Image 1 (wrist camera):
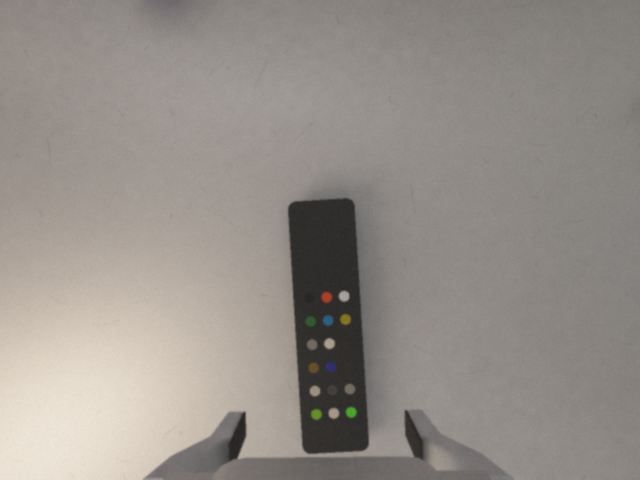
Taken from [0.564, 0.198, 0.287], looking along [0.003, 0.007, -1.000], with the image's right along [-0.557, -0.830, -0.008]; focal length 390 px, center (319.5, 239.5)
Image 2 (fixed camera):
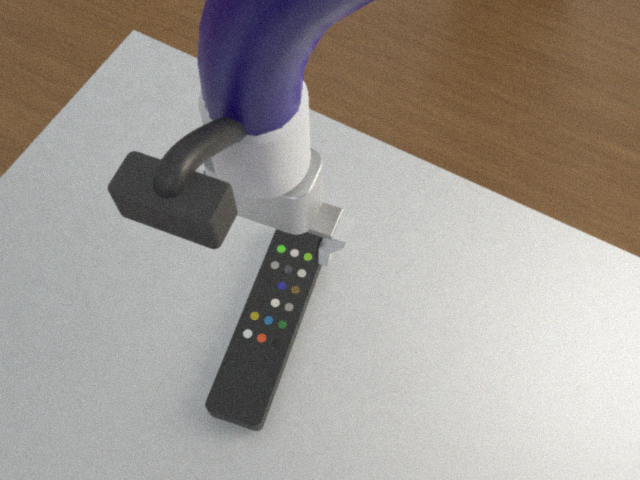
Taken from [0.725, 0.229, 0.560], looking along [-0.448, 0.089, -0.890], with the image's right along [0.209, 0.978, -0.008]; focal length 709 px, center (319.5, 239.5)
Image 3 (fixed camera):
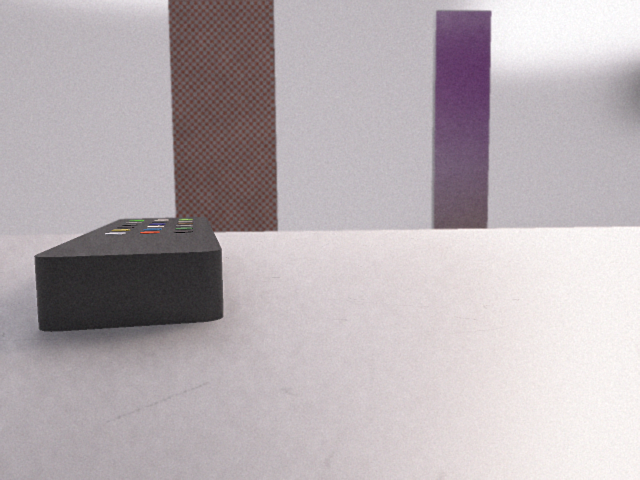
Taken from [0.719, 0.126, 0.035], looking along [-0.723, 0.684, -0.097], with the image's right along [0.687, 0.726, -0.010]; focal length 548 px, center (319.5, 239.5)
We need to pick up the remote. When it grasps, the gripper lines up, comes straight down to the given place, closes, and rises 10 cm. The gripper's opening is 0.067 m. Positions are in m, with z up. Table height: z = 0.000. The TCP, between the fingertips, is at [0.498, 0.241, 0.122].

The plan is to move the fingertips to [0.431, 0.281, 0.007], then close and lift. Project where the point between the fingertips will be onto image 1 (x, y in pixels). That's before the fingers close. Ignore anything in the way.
[330, 457]

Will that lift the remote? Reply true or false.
false
